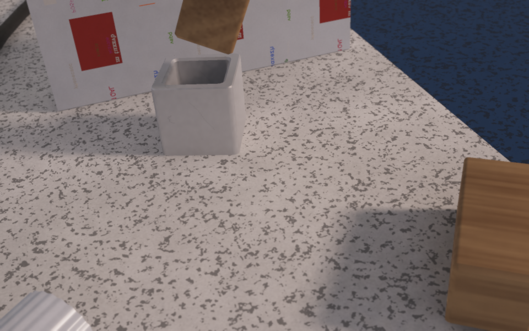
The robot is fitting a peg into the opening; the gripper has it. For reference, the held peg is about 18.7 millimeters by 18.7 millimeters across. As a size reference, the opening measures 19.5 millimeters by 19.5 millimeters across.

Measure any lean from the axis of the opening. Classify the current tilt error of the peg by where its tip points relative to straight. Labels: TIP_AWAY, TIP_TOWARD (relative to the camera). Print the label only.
TIP_AWAY
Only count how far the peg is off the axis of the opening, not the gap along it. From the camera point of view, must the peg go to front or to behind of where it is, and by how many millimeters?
To behind, 4.8 mm
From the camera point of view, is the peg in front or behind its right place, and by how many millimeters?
In front, 4.8 mm
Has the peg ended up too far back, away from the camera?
No
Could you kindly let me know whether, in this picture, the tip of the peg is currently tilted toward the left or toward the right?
The tip is tilted toward the left.
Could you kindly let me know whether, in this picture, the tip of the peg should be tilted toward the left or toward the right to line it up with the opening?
The tip should be tilted toward the right.
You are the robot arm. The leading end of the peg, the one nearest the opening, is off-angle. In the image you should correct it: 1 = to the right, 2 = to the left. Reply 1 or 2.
1
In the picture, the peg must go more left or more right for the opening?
More left
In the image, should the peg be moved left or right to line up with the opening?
Left
